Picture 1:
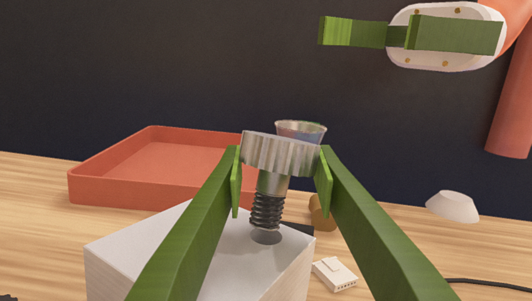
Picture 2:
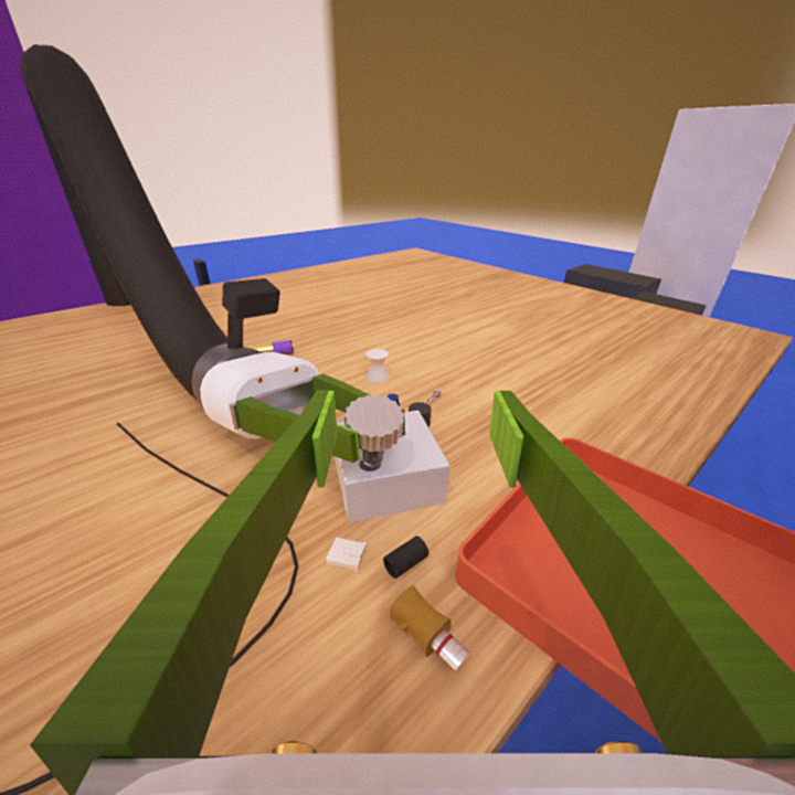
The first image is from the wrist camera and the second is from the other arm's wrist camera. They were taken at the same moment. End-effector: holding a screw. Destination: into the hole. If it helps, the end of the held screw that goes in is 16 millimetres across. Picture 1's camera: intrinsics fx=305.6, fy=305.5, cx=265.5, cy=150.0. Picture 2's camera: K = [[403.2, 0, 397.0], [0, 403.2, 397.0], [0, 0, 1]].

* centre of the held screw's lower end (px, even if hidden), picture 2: (372, 458)
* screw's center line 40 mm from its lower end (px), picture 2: (374, 419)
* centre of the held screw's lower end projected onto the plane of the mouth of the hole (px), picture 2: (372, 463)
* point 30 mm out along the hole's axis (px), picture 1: (272, 179)
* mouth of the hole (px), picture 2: (370, 463)
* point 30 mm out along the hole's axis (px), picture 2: (369, 430)

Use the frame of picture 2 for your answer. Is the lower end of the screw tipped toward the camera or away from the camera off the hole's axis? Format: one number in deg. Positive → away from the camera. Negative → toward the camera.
11

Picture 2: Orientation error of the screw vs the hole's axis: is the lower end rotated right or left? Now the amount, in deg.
left, 3°
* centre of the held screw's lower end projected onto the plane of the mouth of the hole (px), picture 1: (262, 234)
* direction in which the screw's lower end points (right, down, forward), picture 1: [-0.20, 0.98, 0.10]
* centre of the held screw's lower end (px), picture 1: (263, 225)
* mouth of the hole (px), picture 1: (266, 235)

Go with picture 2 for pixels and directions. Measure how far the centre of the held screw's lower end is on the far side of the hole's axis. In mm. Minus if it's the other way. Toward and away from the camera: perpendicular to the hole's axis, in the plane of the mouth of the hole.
0.5
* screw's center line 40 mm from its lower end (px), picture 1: (280, 146)
